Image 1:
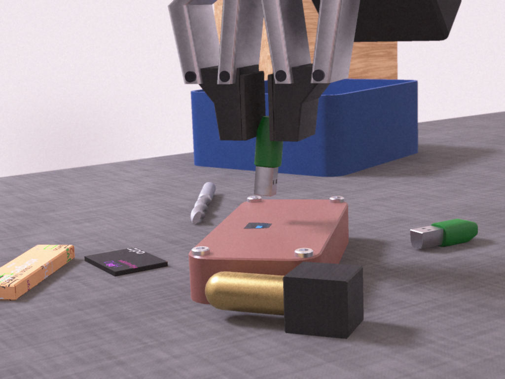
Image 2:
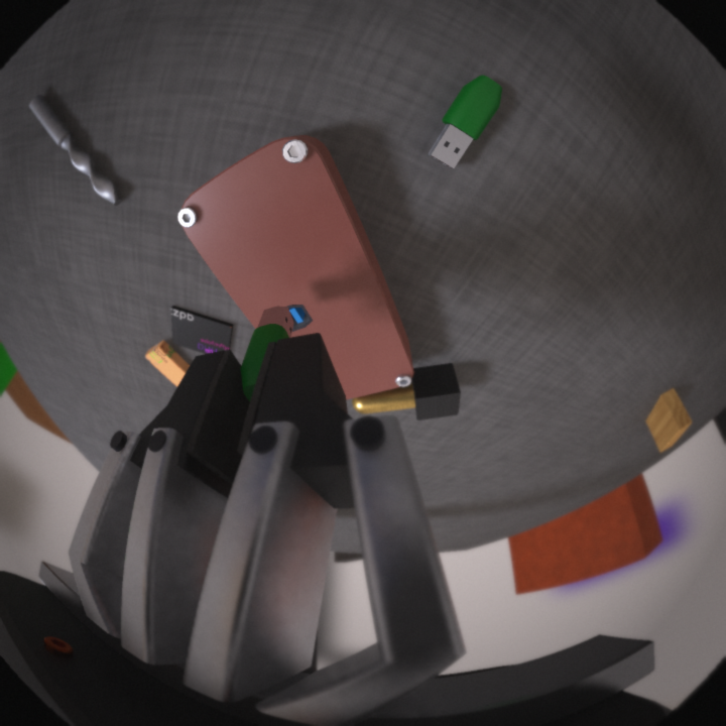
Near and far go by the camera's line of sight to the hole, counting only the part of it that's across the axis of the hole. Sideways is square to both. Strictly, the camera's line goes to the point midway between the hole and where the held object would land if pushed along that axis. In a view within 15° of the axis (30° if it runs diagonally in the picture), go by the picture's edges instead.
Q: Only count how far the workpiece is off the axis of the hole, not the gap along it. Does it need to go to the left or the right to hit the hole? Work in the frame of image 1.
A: left
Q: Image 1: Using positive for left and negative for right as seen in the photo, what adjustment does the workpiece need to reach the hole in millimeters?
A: +3.4 mm
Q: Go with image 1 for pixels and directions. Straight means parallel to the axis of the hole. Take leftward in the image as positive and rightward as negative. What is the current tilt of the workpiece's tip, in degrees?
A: 6°
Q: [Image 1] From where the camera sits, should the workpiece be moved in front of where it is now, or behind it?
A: in front
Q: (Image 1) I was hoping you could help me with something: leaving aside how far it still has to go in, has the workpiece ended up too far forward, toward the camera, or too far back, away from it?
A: back
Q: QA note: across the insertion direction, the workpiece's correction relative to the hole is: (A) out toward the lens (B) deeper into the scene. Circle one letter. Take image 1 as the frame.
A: A
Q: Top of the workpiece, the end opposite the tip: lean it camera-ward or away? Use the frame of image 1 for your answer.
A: Camera-ward
